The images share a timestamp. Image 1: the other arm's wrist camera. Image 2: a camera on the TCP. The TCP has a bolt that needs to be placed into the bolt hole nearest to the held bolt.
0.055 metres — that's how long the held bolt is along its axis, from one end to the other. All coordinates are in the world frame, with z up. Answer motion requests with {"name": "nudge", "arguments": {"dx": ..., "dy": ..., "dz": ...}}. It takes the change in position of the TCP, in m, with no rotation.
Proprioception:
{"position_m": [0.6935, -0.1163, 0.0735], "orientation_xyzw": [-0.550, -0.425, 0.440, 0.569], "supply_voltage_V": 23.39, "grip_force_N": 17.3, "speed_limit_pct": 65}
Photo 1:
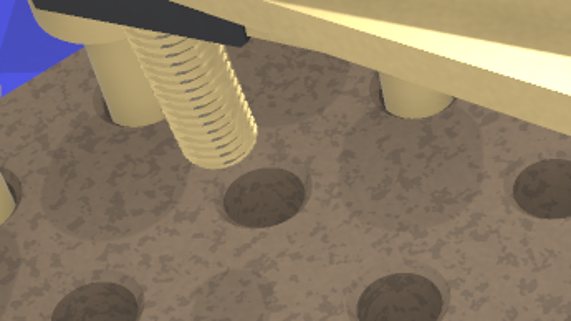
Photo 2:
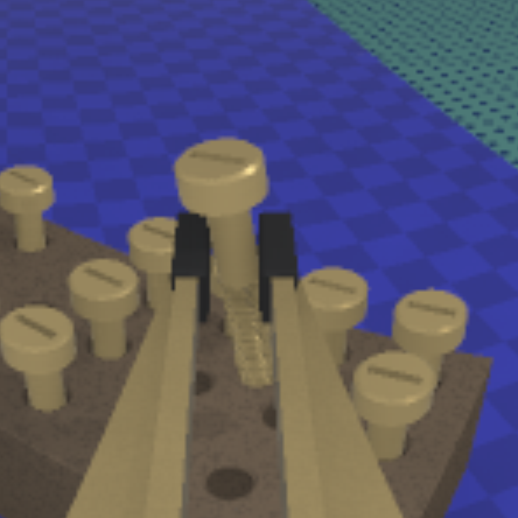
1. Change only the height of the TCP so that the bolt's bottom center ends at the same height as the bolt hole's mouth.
{"name": "nudge", "arguments": {"dx": 0.0000, "dy": 0.0000, "dz": -0.0131}}
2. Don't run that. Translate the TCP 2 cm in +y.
{"name": "nudge", "arguments": {"dx": 0.0000, "dy": 0.0200, "dz": 0.0000}}
